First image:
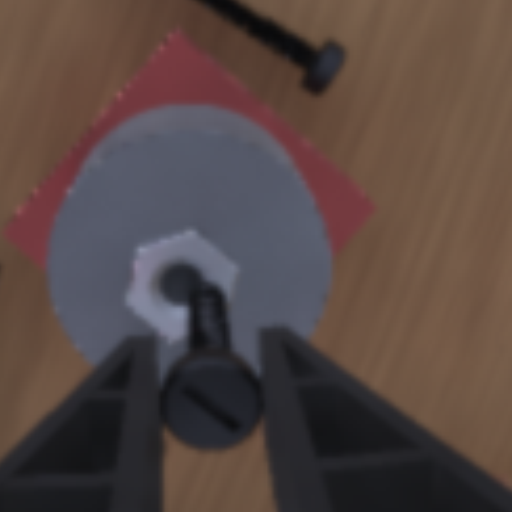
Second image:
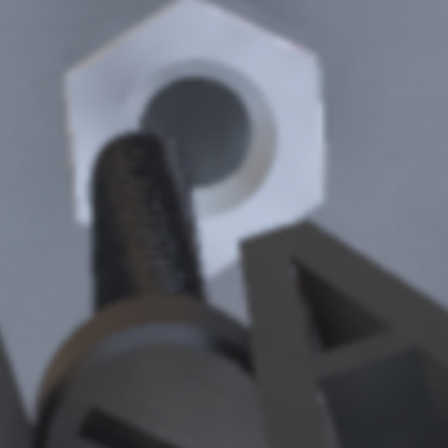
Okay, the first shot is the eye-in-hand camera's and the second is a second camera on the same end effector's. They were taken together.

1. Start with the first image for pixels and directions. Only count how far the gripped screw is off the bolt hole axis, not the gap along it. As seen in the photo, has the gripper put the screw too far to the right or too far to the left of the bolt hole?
It has put it too far to the right.

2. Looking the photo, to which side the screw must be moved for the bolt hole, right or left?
Left

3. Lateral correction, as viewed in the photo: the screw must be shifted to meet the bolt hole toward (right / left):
Left
